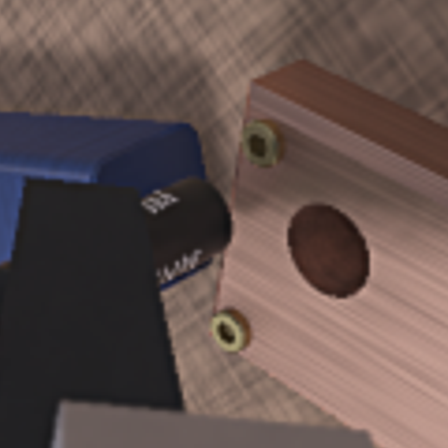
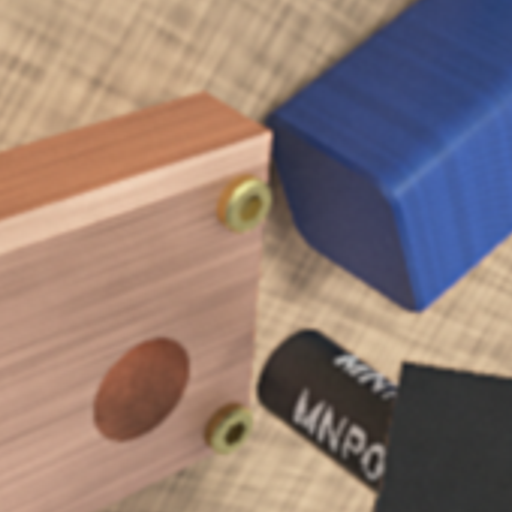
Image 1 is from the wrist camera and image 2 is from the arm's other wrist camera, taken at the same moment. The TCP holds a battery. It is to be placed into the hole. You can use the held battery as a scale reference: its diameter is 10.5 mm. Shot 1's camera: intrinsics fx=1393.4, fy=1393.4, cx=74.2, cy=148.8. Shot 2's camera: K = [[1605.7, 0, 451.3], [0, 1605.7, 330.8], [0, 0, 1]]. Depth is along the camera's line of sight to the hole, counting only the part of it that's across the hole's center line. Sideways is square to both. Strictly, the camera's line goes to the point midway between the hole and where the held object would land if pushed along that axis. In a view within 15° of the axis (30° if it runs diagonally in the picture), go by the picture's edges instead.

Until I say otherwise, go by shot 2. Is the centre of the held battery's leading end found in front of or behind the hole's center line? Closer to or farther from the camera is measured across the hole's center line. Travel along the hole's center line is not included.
Behind

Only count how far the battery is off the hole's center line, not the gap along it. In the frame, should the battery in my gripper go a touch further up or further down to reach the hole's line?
down

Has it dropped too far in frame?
No
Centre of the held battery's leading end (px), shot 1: (203,215)
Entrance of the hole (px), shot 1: (327,250)
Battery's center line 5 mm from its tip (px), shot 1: (176,228)
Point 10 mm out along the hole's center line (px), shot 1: (277,280)
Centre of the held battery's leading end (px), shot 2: (290,368)
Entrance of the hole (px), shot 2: (142,390)
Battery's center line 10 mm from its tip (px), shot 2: (353,415)
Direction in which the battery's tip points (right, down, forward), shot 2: [-0.71, -0.48, 0.51]
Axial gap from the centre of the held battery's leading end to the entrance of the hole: 6 mm
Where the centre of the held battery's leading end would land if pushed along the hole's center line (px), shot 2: (252,340)
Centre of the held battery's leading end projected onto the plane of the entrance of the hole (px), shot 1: (235,199)
